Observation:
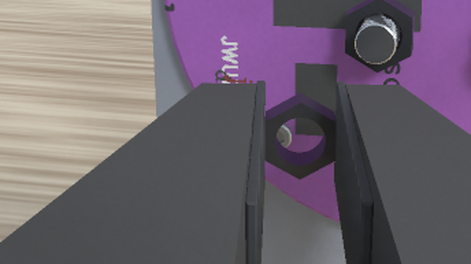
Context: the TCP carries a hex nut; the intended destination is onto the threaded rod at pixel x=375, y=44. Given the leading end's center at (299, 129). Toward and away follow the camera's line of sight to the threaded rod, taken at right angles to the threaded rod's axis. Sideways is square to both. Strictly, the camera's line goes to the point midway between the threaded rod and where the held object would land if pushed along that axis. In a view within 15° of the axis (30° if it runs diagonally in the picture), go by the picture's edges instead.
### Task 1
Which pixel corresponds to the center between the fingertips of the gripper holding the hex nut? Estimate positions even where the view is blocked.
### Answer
(300, 131)
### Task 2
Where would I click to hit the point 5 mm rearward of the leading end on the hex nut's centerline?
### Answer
(300, 141)
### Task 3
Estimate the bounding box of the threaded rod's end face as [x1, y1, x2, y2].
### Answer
[354, 24, 396, 64]
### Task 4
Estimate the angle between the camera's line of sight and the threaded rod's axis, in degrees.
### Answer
14.7°
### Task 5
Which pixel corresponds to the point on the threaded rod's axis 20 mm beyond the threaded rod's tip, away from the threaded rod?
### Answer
(359, 84)
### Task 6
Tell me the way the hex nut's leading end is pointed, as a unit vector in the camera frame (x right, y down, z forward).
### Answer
[-0.04, -0.30, 0.95]
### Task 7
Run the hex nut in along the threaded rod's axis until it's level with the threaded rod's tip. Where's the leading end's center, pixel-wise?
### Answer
(303, 121)
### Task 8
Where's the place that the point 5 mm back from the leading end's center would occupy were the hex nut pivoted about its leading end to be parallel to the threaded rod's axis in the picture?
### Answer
(293, 141)
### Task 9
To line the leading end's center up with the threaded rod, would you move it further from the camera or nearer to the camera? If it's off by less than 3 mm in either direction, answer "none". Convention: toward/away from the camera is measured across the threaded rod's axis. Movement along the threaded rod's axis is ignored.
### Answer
Nearer
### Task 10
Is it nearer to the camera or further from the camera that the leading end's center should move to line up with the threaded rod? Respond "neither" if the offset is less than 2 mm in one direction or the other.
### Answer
Nearer
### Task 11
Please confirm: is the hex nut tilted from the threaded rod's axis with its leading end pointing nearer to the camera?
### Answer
No
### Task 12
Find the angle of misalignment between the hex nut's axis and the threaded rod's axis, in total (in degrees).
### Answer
10.9°
